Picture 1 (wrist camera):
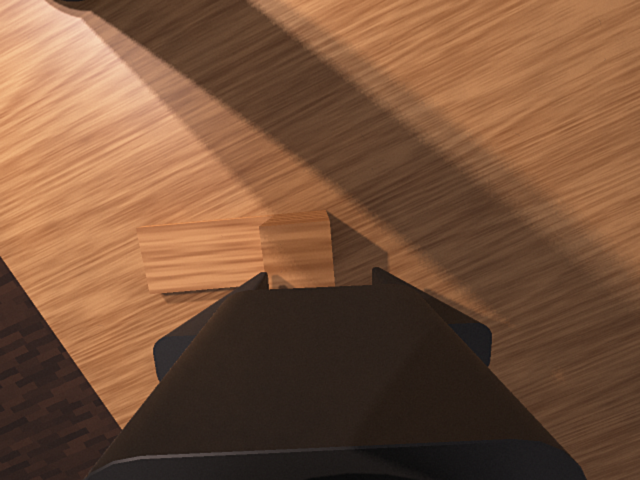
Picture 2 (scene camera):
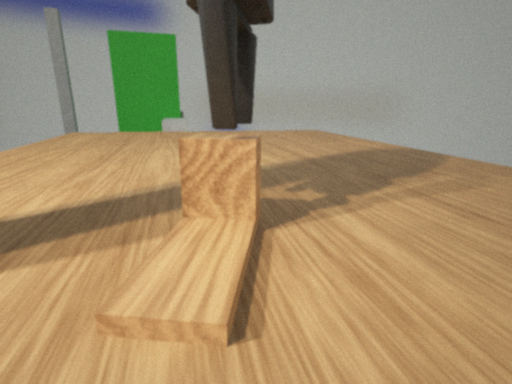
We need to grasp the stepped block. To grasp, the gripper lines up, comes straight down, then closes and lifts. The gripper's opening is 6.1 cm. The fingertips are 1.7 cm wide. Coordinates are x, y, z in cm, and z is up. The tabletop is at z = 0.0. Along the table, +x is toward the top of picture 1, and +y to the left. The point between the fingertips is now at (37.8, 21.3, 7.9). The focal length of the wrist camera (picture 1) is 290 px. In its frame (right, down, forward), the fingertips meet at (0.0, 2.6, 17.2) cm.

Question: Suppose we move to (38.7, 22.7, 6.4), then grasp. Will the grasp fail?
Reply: No.

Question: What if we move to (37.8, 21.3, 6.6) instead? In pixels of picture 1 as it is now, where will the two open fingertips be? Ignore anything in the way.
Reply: (272, 278) and (368, 274)

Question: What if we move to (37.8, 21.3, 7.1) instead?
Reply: (270, 281) and (369, 276)

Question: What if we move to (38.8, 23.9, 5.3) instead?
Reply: (236, 258) and (326, 254)
